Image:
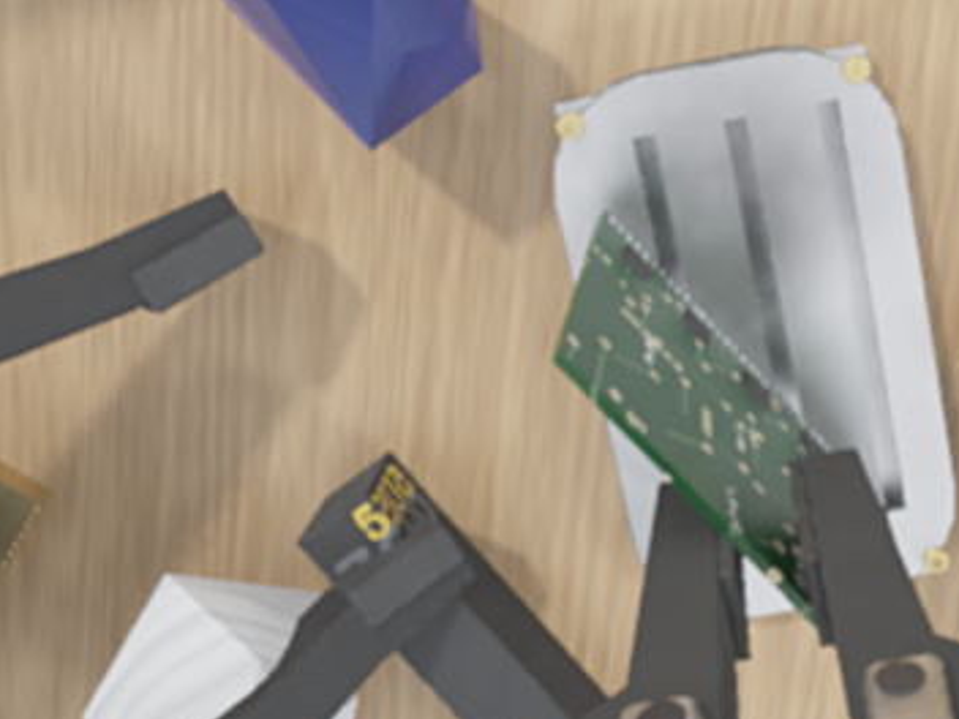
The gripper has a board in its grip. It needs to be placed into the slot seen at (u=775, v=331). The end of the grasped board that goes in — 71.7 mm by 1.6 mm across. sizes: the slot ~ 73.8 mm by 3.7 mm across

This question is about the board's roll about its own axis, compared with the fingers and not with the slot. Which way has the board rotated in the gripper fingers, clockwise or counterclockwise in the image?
Counterclockwise

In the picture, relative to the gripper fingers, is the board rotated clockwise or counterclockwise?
It's rotated counterclockwise.

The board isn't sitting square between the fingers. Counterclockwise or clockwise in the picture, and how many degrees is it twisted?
Counterclockwise, 31°

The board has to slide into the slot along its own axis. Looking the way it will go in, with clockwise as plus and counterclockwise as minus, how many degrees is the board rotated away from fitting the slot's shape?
-31°

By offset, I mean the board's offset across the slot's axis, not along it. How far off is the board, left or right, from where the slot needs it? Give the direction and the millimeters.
5.7 mm left

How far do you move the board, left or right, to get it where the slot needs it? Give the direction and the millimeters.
5.7 mm right

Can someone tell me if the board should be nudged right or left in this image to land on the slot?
It should be nudged right.

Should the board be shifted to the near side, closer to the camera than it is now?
Yes

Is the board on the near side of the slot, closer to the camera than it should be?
No
